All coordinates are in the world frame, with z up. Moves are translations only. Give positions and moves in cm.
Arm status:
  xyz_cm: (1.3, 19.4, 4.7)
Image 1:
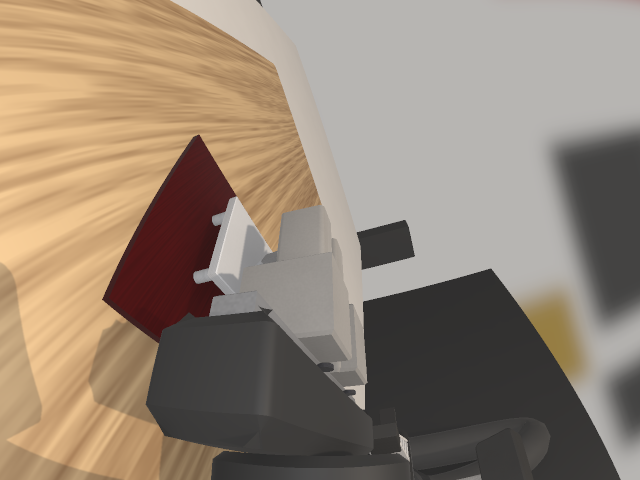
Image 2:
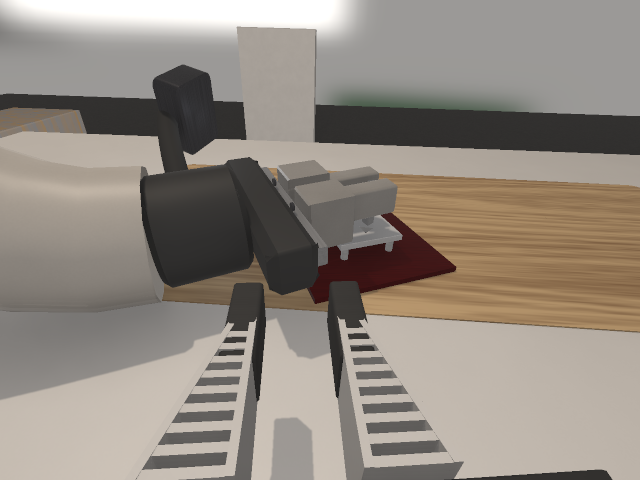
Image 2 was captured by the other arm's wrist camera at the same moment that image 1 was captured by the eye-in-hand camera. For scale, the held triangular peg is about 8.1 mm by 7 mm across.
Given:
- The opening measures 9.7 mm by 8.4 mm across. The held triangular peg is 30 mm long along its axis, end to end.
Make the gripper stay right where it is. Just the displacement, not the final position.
(0.0, 0.0, 0.0)
